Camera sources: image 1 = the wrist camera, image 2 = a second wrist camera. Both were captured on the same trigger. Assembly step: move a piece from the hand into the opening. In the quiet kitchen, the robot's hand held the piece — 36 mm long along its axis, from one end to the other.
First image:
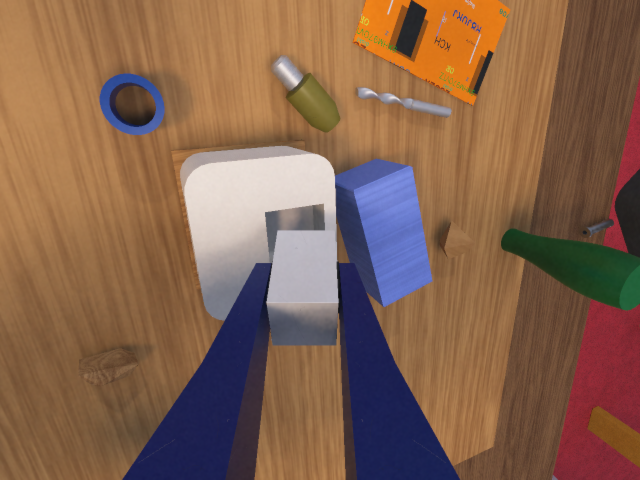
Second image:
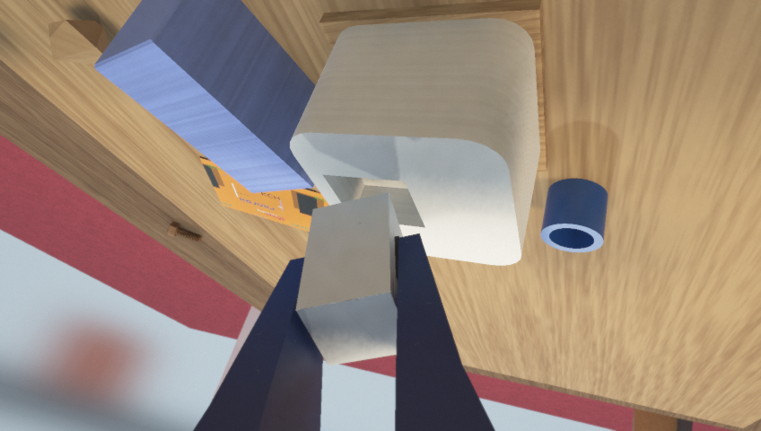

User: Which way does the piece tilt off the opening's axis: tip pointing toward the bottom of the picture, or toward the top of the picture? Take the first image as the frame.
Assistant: Up
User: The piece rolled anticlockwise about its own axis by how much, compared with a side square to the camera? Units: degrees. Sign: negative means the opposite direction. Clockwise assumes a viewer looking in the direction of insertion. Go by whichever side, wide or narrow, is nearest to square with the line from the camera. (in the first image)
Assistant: +3
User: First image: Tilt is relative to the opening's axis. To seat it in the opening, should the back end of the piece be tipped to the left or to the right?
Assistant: right
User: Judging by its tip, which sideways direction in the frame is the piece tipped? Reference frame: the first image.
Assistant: Right
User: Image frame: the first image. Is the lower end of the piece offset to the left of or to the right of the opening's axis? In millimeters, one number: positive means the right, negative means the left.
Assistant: 0
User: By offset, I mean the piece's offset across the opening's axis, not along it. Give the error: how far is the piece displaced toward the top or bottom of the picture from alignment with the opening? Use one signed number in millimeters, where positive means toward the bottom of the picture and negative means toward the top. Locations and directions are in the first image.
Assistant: +3 mm
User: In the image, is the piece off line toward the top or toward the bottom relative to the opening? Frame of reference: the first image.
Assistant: Toward the bottom
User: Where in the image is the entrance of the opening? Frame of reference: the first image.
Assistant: [297, 237]
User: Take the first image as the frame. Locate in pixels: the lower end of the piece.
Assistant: [306, 251]
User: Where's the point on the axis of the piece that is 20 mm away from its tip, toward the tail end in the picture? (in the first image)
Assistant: [305, 289]
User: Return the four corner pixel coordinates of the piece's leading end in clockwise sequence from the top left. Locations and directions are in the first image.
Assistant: [277, 230], [334, 230], [333, 271], [281, 271]
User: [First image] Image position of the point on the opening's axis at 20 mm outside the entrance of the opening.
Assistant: [314, 253]
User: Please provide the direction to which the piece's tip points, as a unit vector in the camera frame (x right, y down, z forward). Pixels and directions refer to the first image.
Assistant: [0.00, -0.63, 0.78]
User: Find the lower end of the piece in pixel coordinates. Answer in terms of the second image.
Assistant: [361, 229]
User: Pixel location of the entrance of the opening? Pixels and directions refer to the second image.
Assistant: [375, 202]
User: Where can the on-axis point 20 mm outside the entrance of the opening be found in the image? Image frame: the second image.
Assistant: [355, 262]
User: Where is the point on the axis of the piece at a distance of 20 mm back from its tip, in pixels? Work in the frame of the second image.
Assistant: [359, 281]
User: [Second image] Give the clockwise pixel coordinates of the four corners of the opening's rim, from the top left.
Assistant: [322, 174], [404, 181], [425, 227], [352, 219]
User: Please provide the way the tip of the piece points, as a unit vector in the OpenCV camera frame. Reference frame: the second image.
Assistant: [0.00, -0.63, 0.78]
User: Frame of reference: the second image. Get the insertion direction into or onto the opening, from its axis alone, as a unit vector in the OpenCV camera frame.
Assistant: [0.28, -0.85, 0.43]
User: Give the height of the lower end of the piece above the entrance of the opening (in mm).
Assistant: 11
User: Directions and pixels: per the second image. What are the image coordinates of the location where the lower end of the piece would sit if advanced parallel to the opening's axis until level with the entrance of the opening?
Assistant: [372, 197]
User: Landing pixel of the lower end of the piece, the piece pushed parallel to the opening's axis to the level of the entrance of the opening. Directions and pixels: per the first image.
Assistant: [297, 243]
